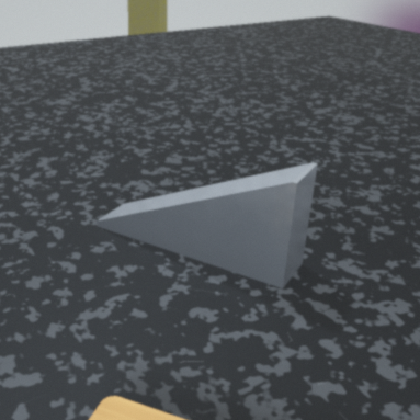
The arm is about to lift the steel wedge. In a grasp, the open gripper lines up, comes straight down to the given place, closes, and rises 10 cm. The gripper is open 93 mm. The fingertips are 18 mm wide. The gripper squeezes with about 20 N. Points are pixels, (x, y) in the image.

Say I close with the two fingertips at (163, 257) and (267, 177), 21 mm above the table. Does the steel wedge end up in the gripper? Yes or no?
Yes
